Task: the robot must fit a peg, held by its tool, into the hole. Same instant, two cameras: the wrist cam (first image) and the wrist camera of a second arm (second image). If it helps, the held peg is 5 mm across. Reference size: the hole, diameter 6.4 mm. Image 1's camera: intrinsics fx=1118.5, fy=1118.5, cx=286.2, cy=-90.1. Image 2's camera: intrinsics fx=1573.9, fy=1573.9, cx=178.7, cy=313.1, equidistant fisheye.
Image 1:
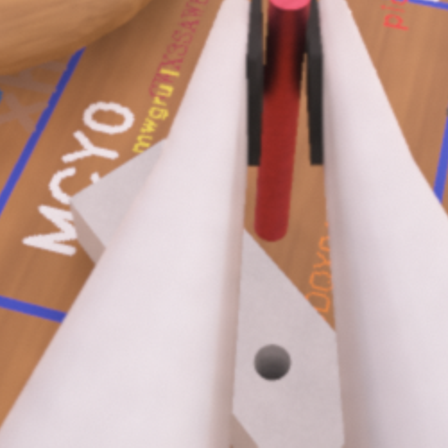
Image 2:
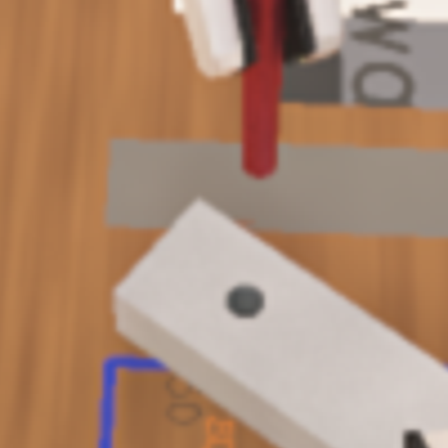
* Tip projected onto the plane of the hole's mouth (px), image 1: (270, 362)
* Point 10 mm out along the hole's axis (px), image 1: (272, 334)
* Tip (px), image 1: (270, 226)
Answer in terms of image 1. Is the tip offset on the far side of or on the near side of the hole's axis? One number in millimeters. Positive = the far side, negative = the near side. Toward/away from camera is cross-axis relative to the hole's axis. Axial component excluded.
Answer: 0
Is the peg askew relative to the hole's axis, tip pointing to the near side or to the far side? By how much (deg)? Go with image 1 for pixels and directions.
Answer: 2° to the near side
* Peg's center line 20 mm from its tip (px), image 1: (277, 140)
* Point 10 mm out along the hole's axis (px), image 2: (247, 272)
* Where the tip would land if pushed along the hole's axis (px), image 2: (247, 300)
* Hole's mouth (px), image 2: (245, 301)
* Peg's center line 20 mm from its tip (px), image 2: (261, 87)
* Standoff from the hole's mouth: 43 mm
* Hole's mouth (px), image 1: (272, 362)
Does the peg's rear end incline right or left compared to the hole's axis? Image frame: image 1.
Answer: Right
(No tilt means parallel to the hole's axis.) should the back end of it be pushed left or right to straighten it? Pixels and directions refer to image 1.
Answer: left
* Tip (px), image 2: (259, 162)
